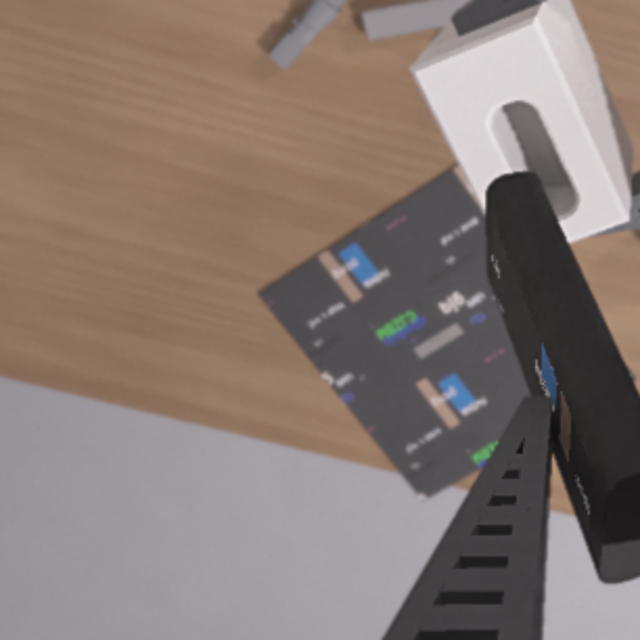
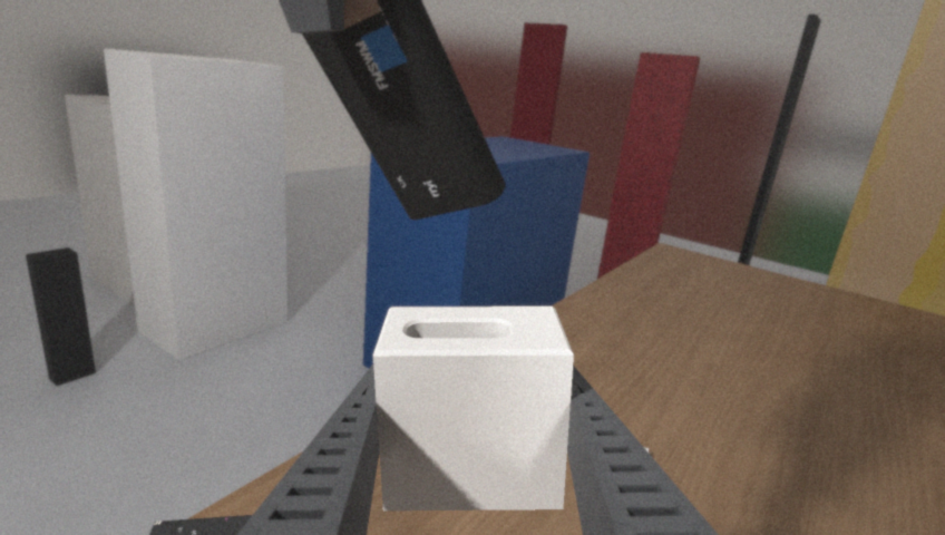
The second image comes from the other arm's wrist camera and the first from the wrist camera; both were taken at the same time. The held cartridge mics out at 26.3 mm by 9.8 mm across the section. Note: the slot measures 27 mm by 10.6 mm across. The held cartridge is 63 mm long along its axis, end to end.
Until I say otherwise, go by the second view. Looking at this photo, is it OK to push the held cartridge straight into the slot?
Not yet. Swing the held cartridge's tail end 25 deg right and 14 deg away from the camera, pivoting on its tip. Turn it 24 deg counterclockwise, as seen from its tail end. Then slide it straight in.

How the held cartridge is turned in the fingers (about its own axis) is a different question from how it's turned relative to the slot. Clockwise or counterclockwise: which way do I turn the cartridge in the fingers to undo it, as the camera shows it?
counterclockwise

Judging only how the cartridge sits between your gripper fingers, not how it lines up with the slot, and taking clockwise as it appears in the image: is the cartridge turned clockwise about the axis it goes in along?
Yes

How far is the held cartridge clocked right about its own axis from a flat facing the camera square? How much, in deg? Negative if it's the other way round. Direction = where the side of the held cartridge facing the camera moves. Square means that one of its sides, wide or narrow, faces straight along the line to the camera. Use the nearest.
-34
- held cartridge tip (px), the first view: [512, 229]
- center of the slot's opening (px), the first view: [533, 162]
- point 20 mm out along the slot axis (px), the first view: [521, 199]
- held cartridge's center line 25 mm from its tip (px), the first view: [553, 329]
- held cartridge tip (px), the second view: [456, 201]
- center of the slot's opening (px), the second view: [458, 327]
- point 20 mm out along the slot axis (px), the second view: [457, 254]
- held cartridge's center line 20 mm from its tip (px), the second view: [417, 127]
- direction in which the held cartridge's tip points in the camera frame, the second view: [0.41, 0.76, 0.50]
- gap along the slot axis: 33.1 mm
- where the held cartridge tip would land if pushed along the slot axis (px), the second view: [457, 327]
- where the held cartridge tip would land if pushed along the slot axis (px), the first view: [533, 163]
